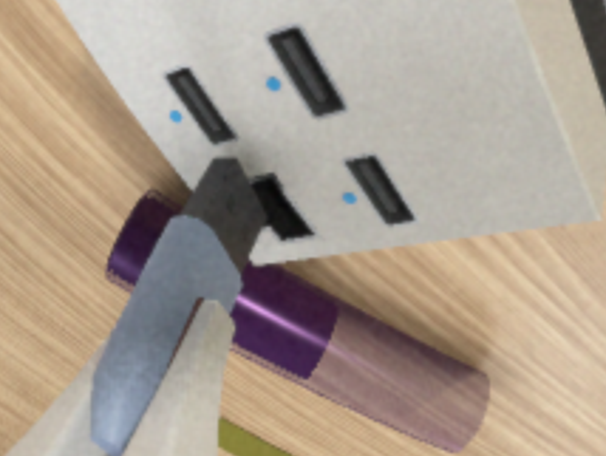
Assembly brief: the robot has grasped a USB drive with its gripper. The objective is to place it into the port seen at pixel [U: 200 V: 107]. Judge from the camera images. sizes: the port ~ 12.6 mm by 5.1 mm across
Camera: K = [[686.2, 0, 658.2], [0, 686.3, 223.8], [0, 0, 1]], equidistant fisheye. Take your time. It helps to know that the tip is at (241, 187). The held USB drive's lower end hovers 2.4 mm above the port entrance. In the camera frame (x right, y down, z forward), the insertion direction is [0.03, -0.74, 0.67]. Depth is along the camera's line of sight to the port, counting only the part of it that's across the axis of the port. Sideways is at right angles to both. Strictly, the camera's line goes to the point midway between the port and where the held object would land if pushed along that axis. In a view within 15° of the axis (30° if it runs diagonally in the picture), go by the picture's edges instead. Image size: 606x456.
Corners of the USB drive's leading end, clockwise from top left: (212, 156), (238, 155), (268, 217), (244, 216)
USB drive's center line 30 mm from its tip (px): (154, 369)
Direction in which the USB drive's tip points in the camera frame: [0.00, -0.74, 0.68]
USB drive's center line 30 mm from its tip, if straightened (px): (150, 369)
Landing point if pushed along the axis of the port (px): (247, 176)
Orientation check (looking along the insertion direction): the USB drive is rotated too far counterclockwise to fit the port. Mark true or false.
False
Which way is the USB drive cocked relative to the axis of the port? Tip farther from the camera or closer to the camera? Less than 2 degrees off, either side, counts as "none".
none
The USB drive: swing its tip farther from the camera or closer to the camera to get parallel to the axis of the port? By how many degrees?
Closer, 1 degree
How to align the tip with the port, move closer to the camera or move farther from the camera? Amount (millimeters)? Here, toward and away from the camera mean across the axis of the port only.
Closer, 6.5 mm
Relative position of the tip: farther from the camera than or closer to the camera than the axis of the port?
Farther
